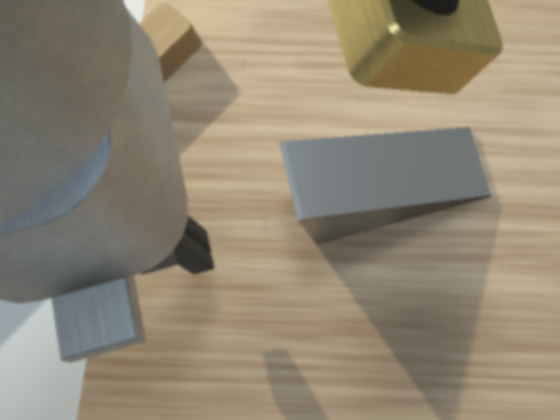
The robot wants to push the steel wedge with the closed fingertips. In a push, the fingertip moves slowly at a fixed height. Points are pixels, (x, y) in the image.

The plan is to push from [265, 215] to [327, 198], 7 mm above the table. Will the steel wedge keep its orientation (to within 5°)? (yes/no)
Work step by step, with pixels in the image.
In the image, it goes mostly right.
The center of mass is at [366, 182]. Projected to the push's height, it's at [368, 187].
The push's line passes through the center of mass.
Pushing right, through the center of mass, slides it with almost no turn.
Answer: yes
